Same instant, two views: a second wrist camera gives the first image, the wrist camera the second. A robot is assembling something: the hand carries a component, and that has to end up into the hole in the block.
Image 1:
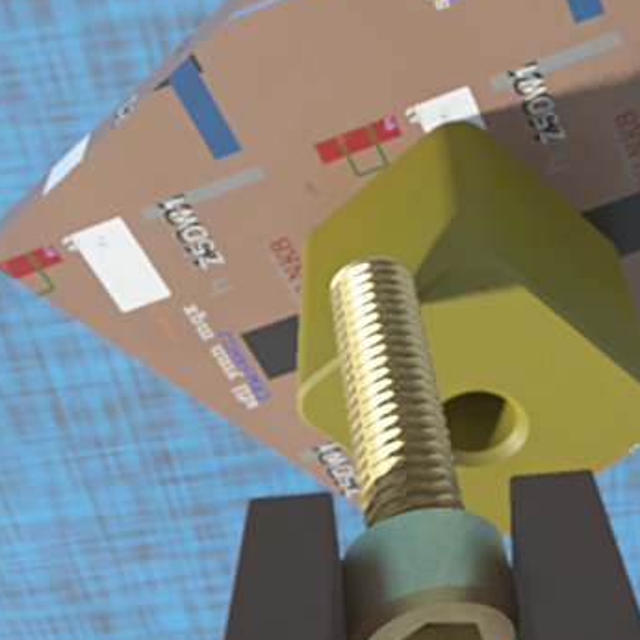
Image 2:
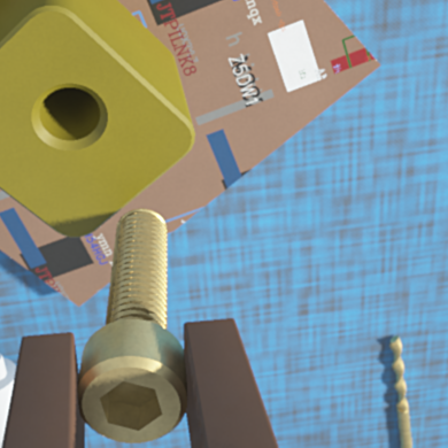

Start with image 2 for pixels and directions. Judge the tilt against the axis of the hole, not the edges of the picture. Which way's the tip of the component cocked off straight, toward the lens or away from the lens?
Away
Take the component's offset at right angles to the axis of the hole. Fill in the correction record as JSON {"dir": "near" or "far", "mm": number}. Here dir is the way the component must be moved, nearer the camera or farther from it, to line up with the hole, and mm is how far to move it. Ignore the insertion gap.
{"dir": "near", "mm": 30.0}
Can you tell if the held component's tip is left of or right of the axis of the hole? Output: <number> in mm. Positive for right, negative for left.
+14.7
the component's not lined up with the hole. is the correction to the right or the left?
to the left
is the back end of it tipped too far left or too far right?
left
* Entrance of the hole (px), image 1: [476, 429]
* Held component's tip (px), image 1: [371, 285]
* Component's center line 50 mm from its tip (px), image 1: [431, 605]
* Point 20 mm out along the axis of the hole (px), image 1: [490, 533]
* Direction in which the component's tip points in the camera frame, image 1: [-0.17, -0.58, 0.80]
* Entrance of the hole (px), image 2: [69, 117]
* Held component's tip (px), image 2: [141, 229]
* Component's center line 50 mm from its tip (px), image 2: [132, 384]
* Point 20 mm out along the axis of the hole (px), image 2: [68, 167]
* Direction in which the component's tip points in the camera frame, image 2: [0.04, -0.37, 0.93]
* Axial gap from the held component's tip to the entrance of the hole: 0.9 mm
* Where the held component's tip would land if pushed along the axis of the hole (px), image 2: [141, 227]
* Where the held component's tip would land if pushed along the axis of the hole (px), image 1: [371, 281]
